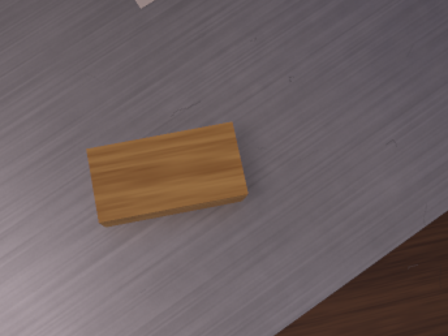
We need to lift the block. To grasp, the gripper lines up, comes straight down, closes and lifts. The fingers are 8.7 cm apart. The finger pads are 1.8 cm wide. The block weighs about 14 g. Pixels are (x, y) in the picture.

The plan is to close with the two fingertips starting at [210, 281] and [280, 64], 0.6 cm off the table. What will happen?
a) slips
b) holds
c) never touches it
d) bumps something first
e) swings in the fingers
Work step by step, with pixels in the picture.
Way in: clear.
The fingers overlap it by 1.0 cm from their tips.
They meet a corner or a slope.
That's too steep for friction to hold.
Answer: a
